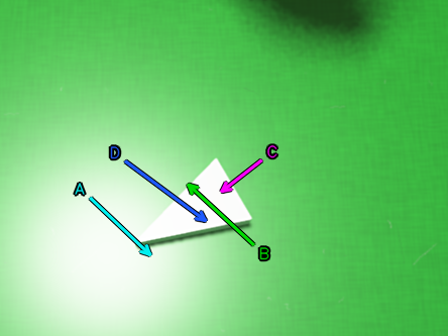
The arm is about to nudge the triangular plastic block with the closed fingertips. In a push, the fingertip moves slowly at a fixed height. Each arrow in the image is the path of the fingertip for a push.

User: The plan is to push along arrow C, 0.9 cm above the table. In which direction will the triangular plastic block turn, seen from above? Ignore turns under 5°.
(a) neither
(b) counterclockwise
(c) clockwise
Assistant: a
